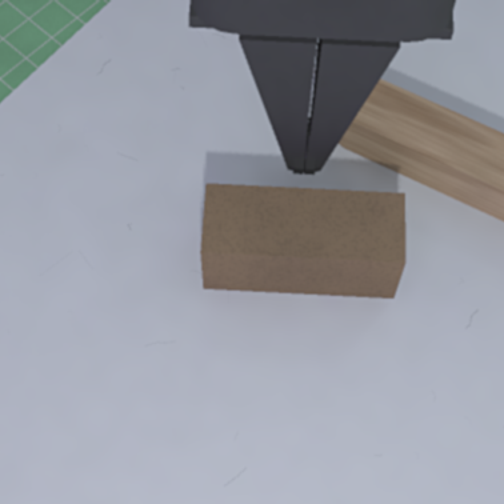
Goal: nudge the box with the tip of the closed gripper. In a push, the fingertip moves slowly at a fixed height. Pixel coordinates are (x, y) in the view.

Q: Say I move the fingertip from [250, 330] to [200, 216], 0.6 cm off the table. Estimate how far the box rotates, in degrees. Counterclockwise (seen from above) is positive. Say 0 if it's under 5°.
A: -38
